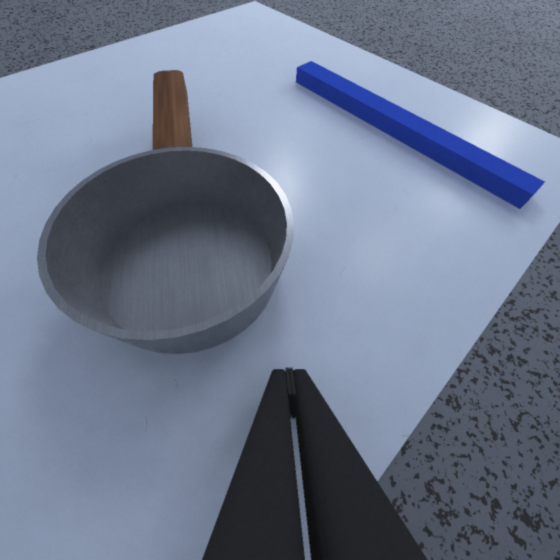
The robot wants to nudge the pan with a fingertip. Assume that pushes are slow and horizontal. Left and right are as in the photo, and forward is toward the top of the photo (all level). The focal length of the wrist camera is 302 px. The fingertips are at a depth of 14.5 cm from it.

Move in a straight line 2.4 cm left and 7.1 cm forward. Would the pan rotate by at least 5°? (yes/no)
yes

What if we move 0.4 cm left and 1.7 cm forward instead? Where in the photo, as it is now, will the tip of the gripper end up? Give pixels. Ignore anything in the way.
(279, 344)

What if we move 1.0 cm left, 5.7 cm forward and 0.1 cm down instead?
(270, 277)
